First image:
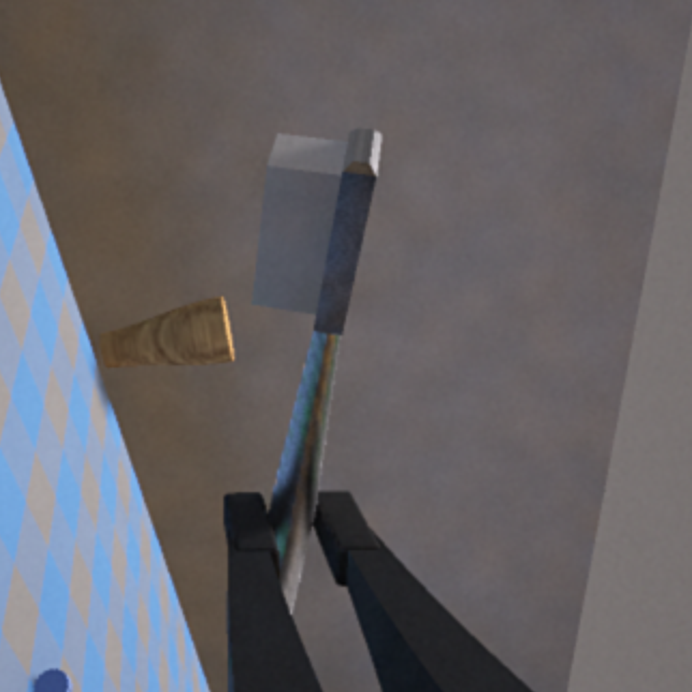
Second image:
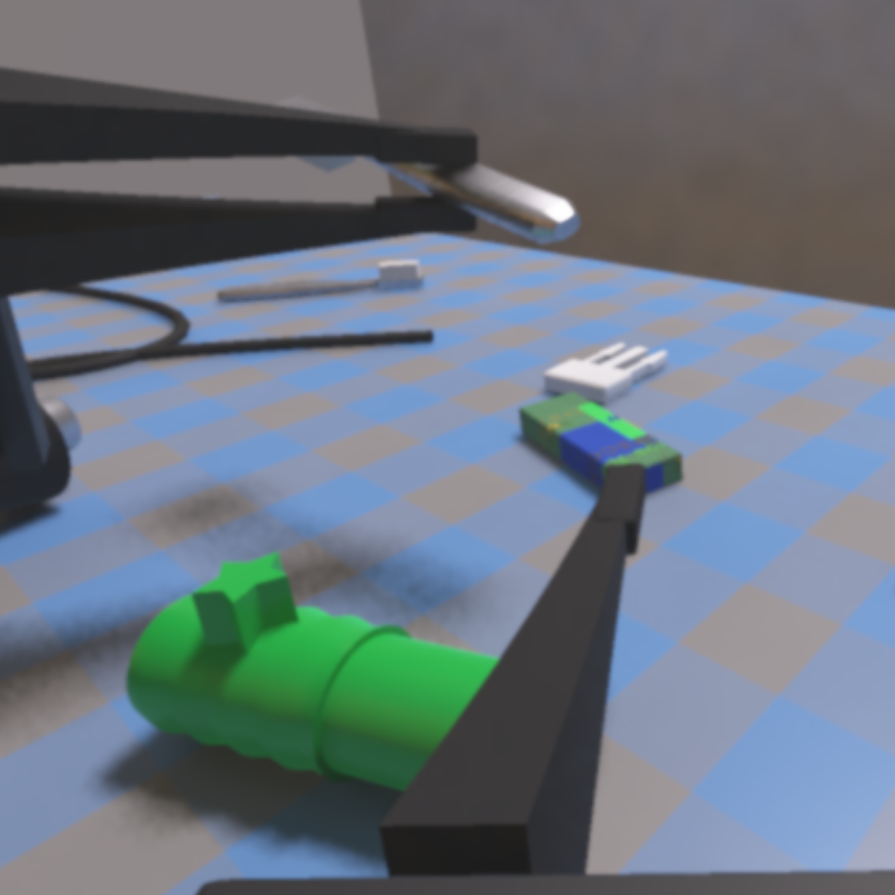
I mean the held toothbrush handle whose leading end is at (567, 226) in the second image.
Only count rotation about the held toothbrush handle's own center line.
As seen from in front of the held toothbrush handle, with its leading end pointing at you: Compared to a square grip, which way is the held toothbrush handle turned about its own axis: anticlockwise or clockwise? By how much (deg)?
15° anticlockwise
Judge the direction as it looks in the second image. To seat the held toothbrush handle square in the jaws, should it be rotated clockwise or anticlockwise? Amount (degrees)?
15° clockwise
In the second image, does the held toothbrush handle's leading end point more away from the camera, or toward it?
toward
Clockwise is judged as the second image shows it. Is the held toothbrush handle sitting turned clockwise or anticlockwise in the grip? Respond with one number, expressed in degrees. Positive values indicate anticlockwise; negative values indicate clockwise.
15
